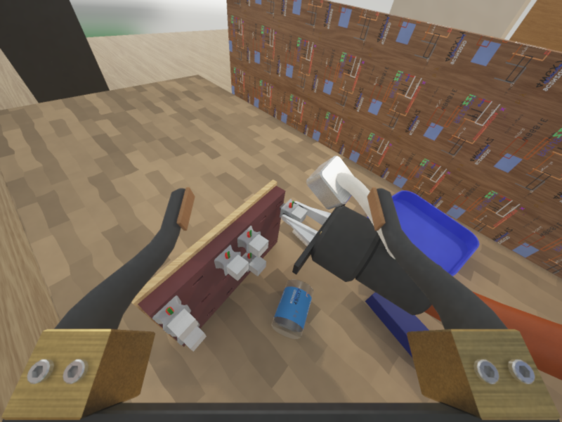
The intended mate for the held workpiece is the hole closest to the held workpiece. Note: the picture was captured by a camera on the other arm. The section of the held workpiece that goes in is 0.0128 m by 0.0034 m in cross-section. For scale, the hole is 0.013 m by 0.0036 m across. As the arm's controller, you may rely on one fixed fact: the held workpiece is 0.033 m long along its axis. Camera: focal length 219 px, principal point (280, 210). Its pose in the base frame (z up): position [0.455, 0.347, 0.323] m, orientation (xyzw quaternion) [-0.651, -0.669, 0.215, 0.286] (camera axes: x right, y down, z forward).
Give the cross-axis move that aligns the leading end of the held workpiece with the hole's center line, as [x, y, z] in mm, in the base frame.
[0.0, 0.0, 0.0]
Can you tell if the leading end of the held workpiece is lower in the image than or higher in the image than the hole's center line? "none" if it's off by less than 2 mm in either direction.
none
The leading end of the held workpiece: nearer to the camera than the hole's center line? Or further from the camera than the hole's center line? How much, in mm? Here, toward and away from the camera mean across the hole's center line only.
Unclear from this view: probably between 4 mm nearer and 12 mm further. I'd look again from closer, or from another side.
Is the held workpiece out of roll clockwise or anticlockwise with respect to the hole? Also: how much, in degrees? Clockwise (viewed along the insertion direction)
Hard to tell from this view: somewhere between 29 deg clockwise and 19 deg anticlockwise. A closer look or another angle would help.
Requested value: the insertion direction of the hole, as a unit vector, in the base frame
[-0.59, -0.81, 0.00]
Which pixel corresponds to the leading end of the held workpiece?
(281, 205)
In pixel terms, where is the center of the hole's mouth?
(278, 204)
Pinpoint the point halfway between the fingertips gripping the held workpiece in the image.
(288, 209)
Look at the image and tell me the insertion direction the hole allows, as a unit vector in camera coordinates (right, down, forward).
[-0.81, -0.49, 0.32]
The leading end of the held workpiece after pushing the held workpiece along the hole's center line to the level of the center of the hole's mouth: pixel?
(278, 204)
